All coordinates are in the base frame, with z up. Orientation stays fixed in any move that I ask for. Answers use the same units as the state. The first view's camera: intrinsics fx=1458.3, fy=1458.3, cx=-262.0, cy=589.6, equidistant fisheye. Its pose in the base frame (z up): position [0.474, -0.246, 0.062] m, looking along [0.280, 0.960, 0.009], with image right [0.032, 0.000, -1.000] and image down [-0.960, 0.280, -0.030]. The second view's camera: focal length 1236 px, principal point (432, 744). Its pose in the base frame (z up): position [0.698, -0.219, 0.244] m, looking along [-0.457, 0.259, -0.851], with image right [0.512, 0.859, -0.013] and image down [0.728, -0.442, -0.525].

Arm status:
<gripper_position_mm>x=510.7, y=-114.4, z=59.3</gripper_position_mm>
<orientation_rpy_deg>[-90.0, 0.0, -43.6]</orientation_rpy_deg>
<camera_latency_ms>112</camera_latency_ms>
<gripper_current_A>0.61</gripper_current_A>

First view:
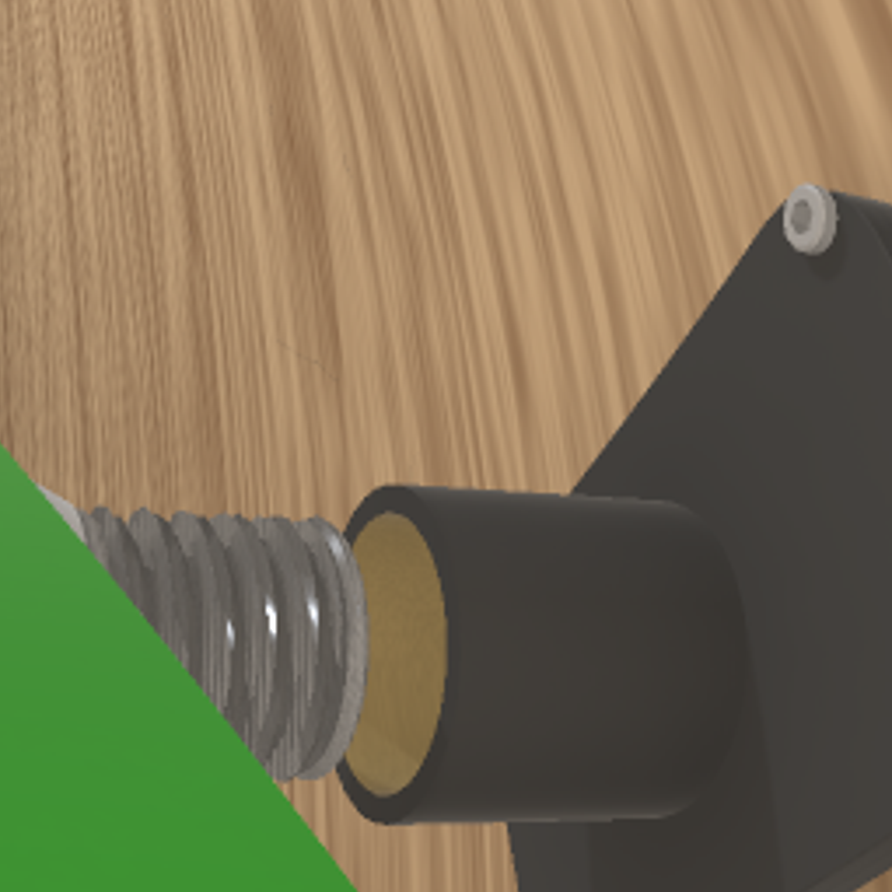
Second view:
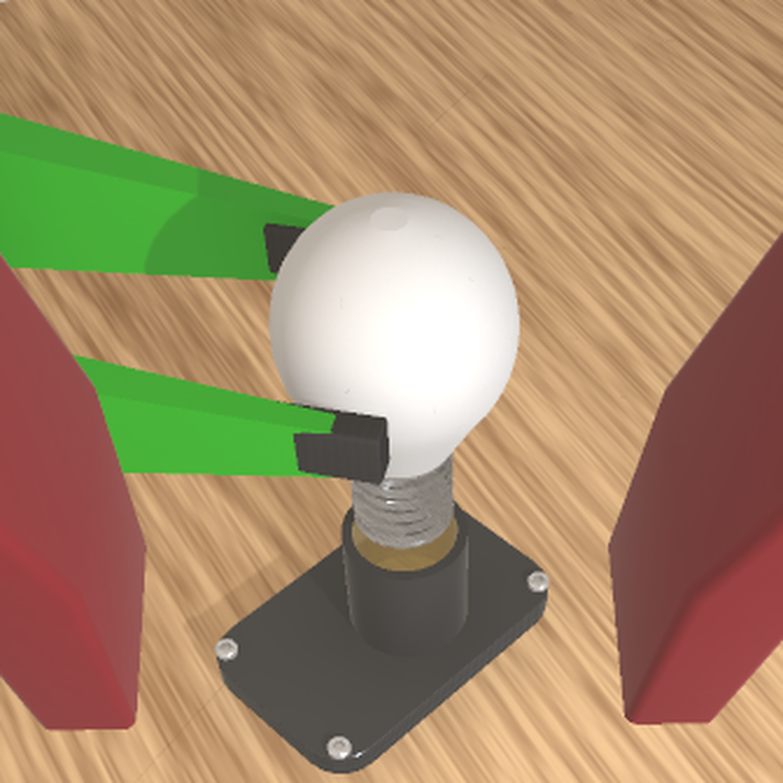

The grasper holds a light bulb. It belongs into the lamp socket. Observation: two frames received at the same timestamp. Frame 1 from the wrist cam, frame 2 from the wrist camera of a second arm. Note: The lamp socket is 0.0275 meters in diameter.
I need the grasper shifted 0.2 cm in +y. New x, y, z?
x=510.7, y=-112.4, z=59.3

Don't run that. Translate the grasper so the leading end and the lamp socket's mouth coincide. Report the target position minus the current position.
x=-0.2, y=0.2, z=-7.0

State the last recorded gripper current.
0.61 A
